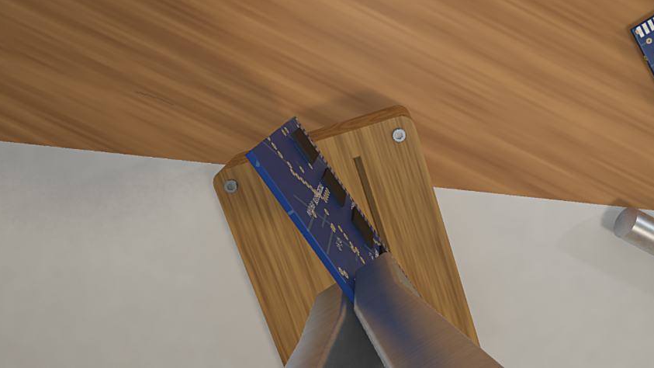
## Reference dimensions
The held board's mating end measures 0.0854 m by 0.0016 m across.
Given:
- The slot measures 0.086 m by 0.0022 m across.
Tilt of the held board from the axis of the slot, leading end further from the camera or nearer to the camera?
Further
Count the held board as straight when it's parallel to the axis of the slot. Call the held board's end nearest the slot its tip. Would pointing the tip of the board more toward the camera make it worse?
No
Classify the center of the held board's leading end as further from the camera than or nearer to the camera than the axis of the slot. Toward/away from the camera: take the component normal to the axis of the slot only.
Nearer
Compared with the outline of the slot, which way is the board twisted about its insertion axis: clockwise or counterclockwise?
It's twisted counterclockwise.
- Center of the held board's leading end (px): (371, 230)
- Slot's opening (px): (396, 280)
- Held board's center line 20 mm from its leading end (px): (372, 252)
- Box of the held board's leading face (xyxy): [294, 121, 444, 332]
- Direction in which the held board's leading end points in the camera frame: [0.01, -0.18, 0.98]
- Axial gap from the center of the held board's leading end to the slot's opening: 0.3 cm
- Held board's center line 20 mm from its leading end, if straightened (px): (372, 255)
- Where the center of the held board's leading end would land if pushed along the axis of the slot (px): (371, 226)
